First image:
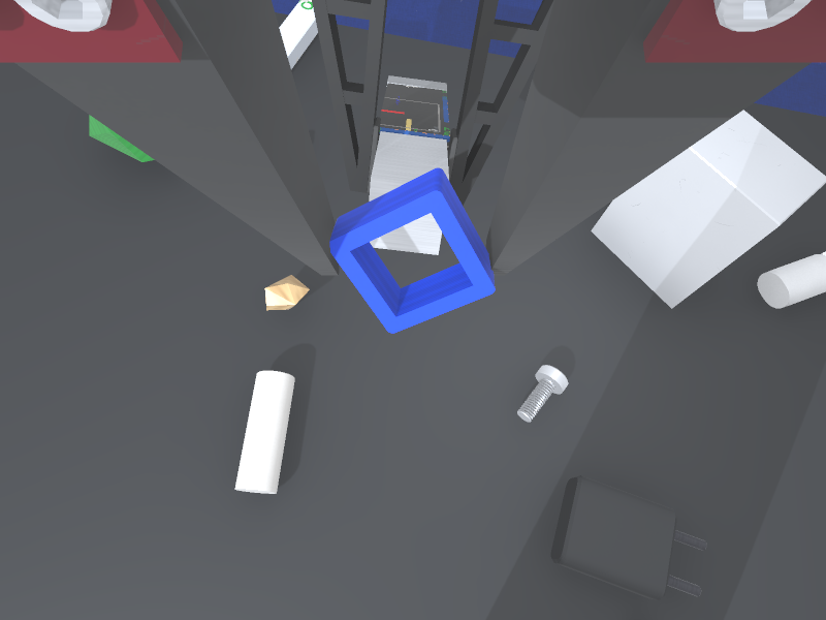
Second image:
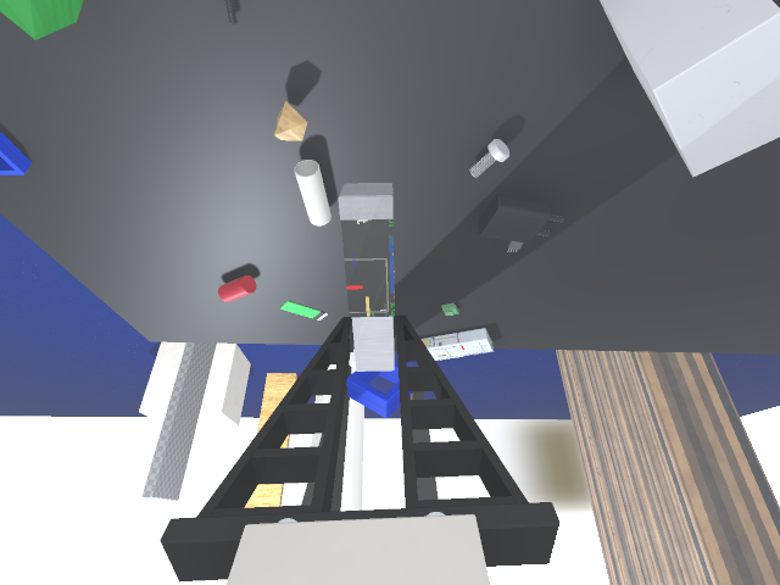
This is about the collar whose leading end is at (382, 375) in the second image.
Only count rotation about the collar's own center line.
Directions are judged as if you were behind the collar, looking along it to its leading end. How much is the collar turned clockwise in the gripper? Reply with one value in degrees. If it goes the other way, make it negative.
-29

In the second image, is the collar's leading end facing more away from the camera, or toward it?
Toward

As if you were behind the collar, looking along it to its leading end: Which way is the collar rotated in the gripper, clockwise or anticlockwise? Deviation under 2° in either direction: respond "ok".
Anticlockwise

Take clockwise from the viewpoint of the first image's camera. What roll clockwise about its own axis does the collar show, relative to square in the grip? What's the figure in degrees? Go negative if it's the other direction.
-29

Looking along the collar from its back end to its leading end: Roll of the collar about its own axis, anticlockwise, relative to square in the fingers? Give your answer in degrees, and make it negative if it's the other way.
29
